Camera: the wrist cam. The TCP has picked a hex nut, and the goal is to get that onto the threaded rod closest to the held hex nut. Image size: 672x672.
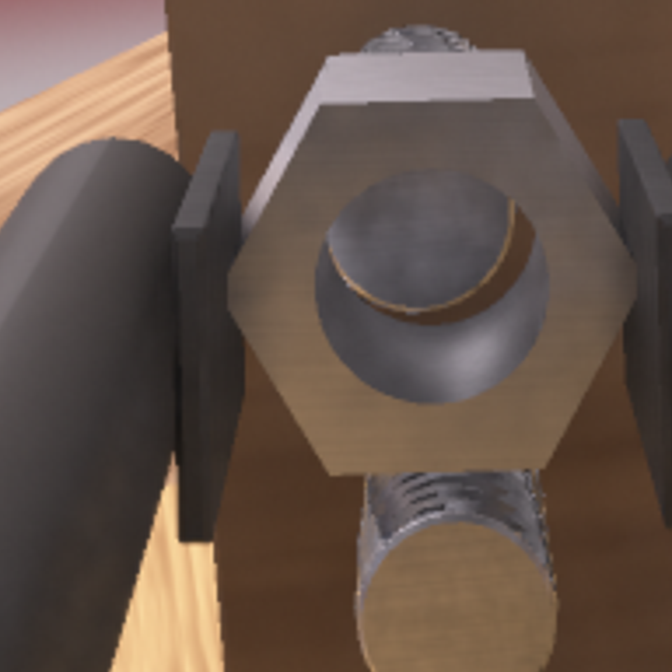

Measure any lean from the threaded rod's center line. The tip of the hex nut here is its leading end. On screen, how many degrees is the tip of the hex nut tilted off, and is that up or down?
4.1°, up

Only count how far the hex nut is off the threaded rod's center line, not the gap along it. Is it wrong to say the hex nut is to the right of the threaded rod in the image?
No

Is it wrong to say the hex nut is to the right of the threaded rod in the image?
No
